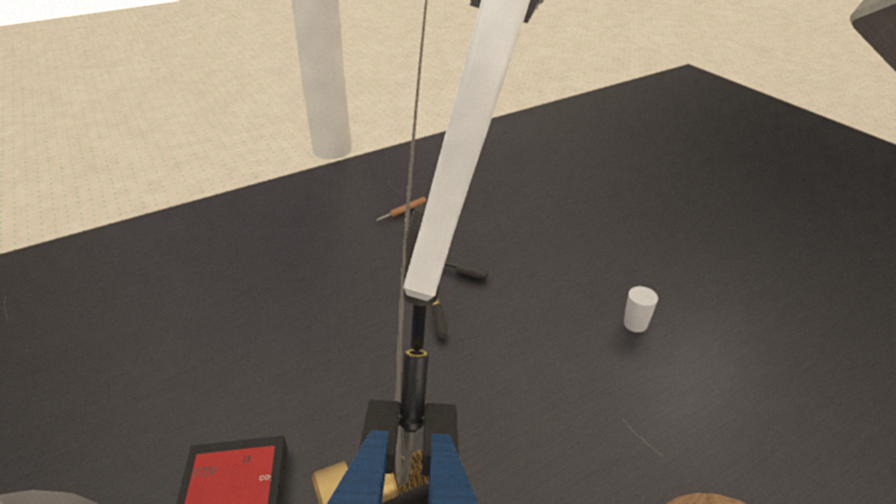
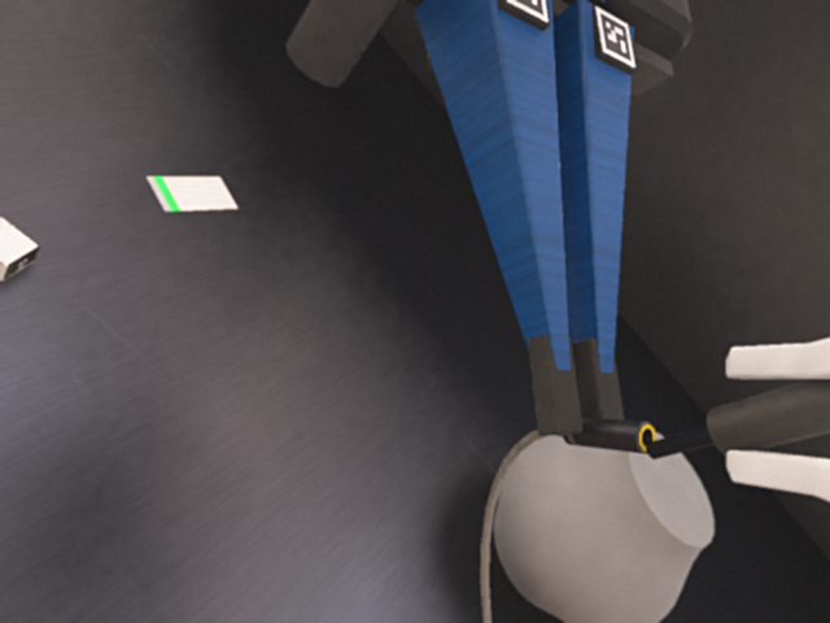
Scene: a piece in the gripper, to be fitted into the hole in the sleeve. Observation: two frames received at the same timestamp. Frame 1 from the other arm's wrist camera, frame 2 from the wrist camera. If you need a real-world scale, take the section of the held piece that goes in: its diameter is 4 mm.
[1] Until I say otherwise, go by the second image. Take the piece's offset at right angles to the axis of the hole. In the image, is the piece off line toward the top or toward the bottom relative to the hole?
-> Toward the bottom
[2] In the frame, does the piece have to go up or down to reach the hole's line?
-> It has to go up in the frame.
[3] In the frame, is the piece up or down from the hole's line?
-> It's down from the line in the frame.
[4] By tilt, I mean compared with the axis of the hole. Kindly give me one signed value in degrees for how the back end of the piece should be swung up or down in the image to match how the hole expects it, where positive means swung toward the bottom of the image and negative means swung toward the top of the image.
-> +18°
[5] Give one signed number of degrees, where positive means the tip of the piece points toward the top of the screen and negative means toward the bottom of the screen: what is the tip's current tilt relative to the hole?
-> -18
